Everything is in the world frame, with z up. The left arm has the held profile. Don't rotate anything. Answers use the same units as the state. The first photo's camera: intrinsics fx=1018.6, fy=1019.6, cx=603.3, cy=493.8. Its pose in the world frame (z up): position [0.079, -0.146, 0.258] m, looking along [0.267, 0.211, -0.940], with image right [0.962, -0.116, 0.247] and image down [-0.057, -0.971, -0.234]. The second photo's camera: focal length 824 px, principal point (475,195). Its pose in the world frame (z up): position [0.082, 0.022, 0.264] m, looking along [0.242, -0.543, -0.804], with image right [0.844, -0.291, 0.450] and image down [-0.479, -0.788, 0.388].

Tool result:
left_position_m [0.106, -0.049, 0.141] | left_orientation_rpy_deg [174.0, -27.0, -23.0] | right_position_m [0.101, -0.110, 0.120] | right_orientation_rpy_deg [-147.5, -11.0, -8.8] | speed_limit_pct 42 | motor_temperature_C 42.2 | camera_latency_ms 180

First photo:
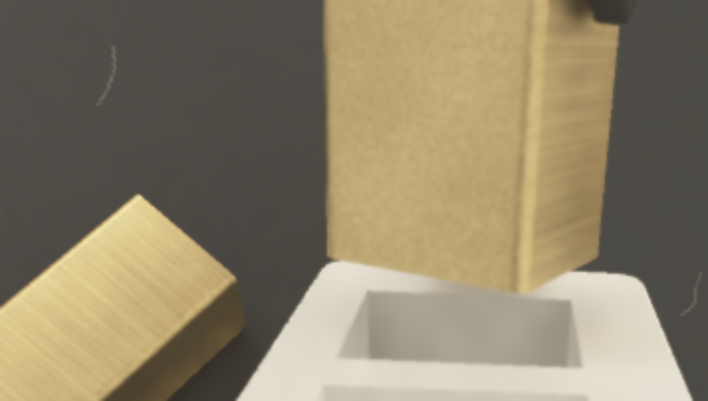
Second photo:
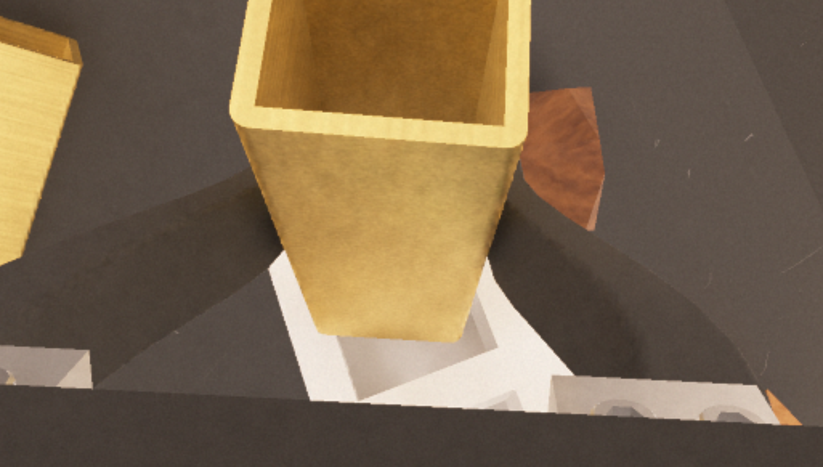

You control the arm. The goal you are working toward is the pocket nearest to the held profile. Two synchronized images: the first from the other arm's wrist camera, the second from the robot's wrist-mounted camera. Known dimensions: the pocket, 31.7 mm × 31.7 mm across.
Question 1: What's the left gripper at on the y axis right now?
-0.049 m
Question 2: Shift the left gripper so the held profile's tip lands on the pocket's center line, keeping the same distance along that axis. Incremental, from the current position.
[-0.001, -0.004, 0.005]
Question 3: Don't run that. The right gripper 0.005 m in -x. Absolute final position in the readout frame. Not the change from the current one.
[0.096, -0.110, 0.120]
